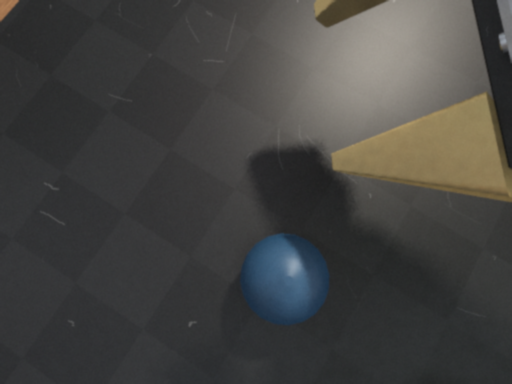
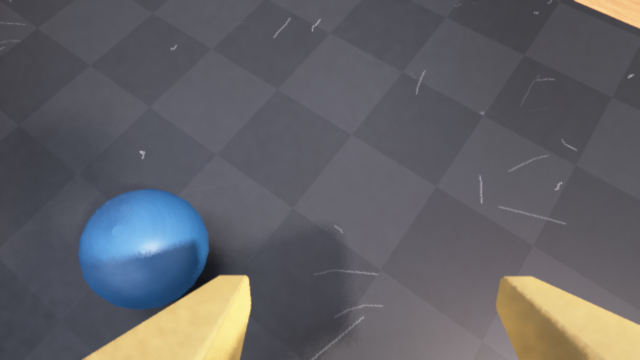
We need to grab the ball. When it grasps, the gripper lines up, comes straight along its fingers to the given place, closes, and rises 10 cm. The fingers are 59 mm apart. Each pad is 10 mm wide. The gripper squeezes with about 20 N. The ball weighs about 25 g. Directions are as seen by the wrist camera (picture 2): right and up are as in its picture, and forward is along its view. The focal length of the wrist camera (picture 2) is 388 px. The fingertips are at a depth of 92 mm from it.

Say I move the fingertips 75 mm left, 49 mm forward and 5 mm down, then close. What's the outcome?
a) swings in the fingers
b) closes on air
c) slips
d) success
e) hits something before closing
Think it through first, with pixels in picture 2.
Open fingertips: [67, 266] and [227, 267]
Their height above the table: 20 mm
Way in: clear.
The fingers overlap it by 18 mm from their tips.
Width at the pads: 41 mm
Once gripped, the pads press on it about 10° from head-on.
Weight: about 25 g
Center of mass: [147, 247]
The pads can hold that.
Answer: d

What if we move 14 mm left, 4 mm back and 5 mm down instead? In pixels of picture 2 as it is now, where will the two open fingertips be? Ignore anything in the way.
[184, 320] and [444, 322]
